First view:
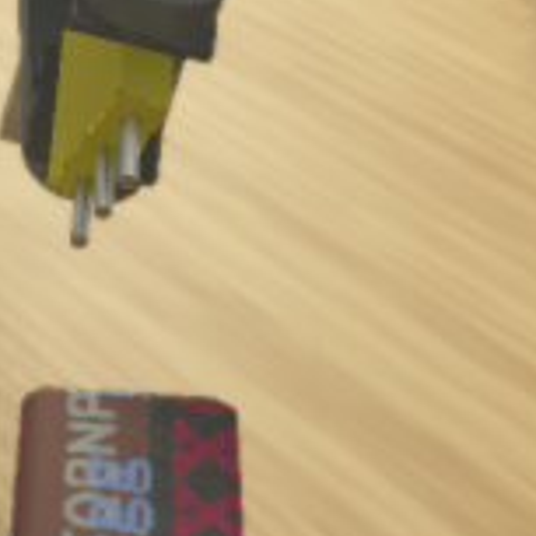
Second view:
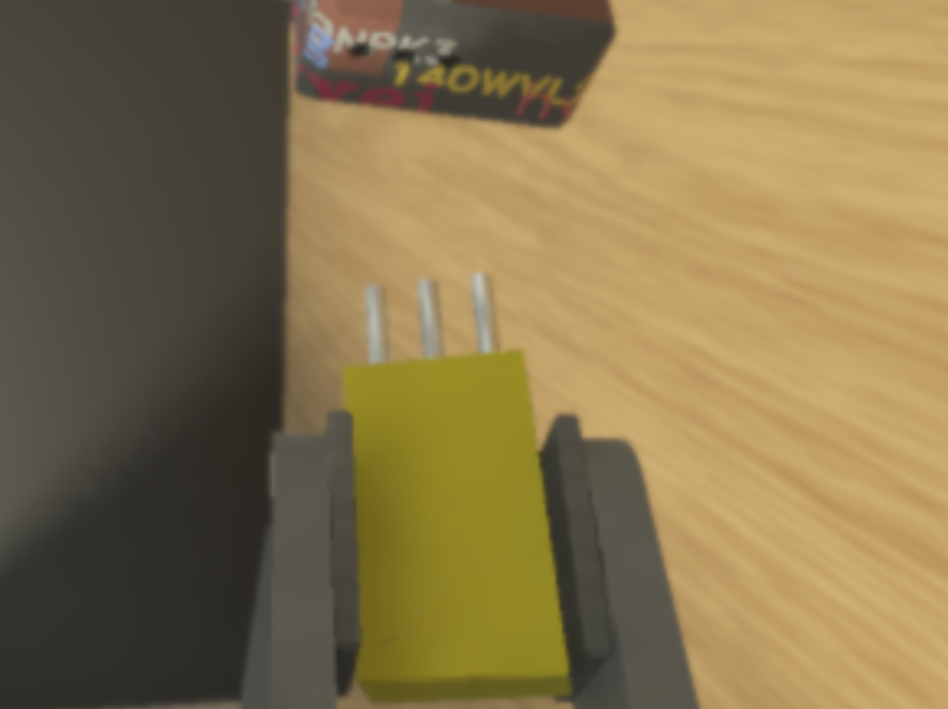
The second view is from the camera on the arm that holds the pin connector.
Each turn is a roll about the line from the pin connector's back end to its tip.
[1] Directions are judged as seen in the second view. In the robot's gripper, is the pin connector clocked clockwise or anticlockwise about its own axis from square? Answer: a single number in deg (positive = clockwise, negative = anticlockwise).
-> -13
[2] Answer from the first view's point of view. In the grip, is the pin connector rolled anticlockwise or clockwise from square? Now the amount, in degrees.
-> 13° clockwise
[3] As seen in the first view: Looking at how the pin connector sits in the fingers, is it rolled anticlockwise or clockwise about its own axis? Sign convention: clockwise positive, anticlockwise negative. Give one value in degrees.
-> 13
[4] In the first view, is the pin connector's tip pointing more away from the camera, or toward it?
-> toward
